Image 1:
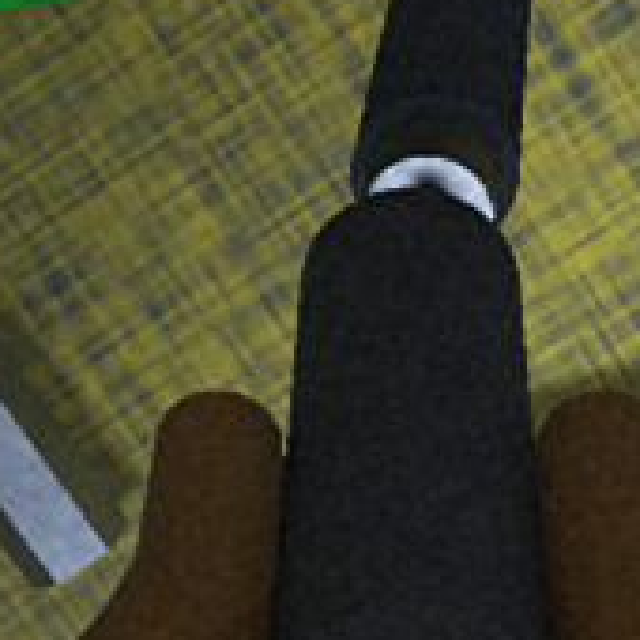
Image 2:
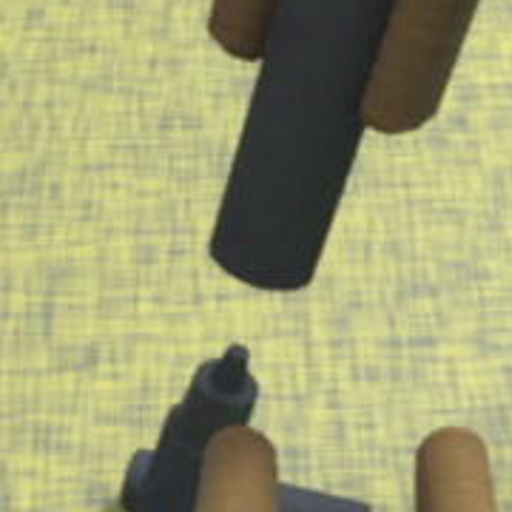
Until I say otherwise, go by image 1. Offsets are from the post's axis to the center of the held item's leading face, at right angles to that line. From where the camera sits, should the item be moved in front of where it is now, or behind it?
behind

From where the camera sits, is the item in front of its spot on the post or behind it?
in front

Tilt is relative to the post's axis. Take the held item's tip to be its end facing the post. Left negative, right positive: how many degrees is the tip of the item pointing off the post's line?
-4°

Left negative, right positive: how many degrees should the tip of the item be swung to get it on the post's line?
4°

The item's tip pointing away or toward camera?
toward
